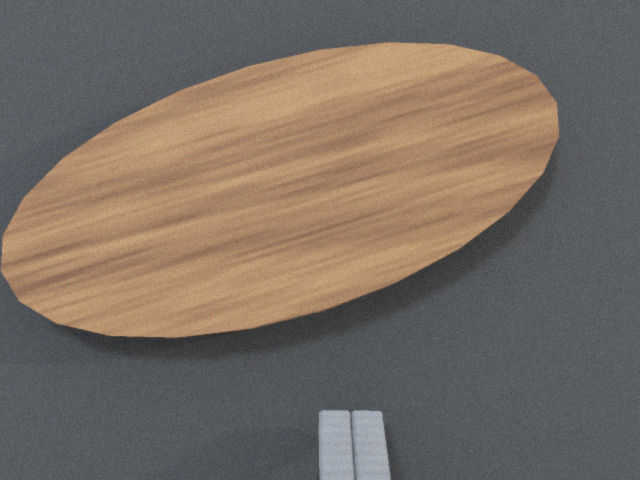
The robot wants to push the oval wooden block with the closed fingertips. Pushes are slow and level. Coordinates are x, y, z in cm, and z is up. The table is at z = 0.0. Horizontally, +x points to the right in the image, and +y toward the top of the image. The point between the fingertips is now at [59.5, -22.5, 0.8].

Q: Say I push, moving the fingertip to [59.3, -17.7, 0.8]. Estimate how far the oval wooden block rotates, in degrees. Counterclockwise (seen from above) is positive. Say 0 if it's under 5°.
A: 9

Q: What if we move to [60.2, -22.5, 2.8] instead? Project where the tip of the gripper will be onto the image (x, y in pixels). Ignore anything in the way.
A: [387, 434]
